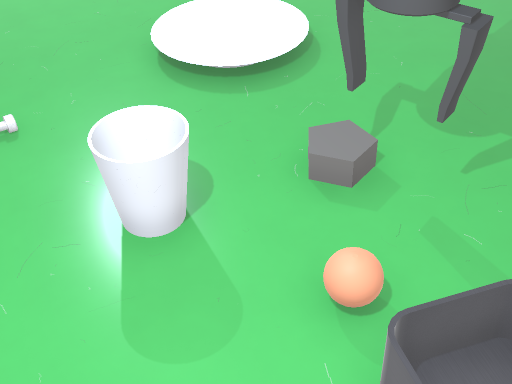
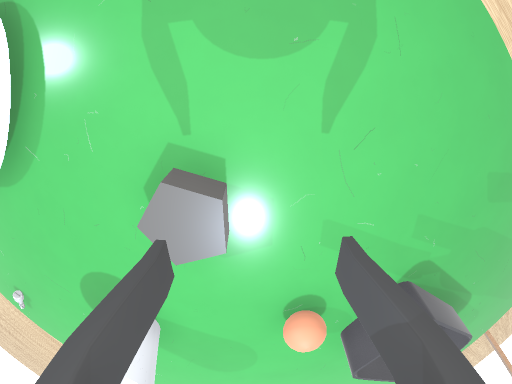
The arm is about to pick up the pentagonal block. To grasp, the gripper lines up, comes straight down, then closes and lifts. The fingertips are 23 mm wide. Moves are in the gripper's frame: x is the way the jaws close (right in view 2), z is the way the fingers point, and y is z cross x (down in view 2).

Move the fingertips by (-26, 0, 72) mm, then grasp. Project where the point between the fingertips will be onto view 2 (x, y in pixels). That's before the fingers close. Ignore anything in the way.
(218, 198)

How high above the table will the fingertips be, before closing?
14 mm

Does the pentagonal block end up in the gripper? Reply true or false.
false

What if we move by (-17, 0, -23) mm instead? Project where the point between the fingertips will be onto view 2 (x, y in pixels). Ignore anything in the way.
(213, 295)

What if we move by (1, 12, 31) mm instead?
(255, 243)

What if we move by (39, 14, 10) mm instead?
(324, 265)

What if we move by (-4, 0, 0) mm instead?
(245, 260)
